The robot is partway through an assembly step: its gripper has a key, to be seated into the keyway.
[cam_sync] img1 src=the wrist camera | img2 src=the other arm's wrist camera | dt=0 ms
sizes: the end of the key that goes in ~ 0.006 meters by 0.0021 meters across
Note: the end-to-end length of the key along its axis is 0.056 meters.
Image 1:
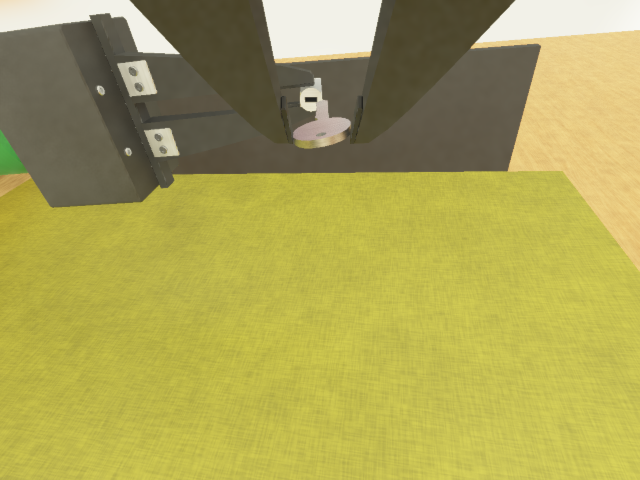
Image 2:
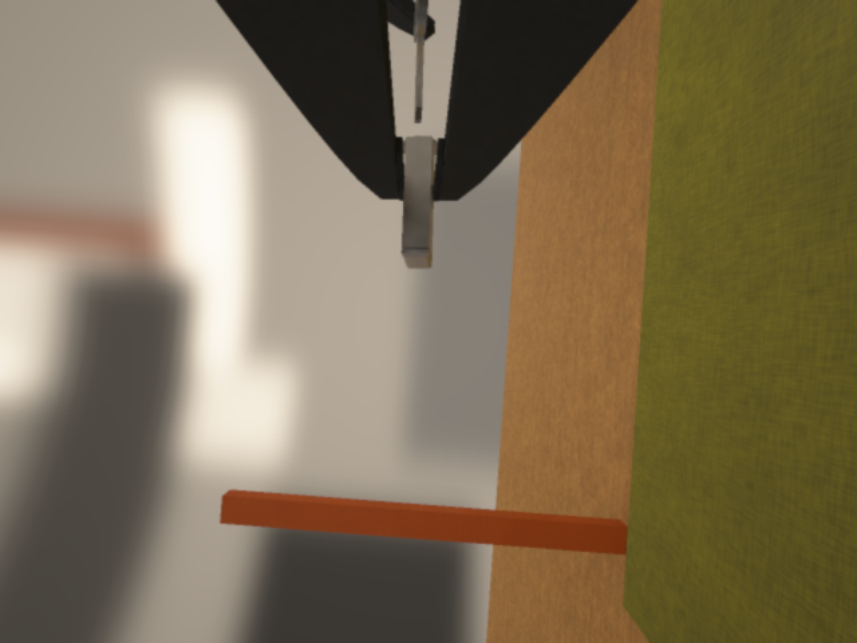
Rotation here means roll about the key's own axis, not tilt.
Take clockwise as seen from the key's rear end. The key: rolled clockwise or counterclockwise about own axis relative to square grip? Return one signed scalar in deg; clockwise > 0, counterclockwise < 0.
-11
